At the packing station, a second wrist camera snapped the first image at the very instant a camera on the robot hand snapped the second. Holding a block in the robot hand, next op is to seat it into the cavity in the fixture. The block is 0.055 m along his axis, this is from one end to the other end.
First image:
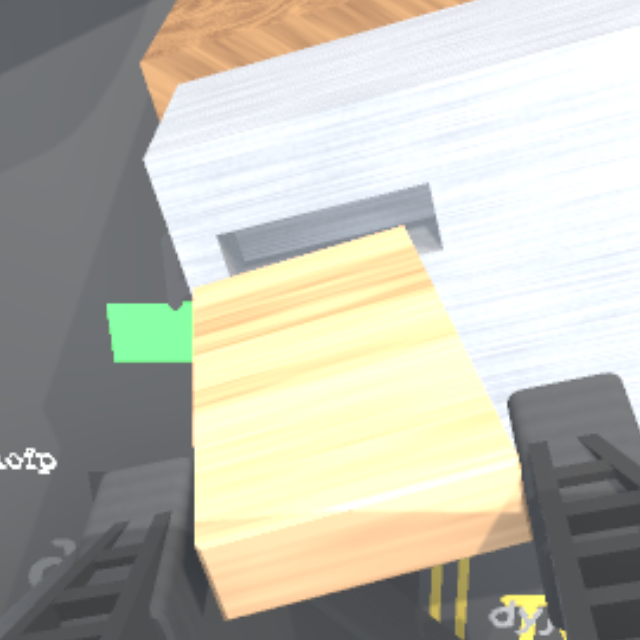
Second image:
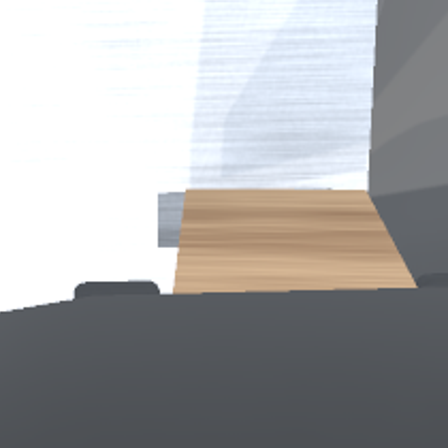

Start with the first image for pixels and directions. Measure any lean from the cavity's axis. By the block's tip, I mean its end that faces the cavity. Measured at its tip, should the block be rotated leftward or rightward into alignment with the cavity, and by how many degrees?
Rightward, 7°

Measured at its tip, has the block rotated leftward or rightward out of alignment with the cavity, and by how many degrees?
Leftward, 7°

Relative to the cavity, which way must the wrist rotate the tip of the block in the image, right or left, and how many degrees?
Right, 7 degrees

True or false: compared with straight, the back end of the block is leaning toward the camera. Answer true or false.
true

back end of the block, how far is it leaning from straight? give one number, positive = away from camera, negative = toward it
-5°

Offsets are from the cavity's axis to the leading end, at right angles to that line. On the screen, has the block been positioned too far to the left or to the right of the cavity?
It has been positioned too far to the left.

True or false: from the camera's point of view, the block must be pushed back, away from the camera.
False
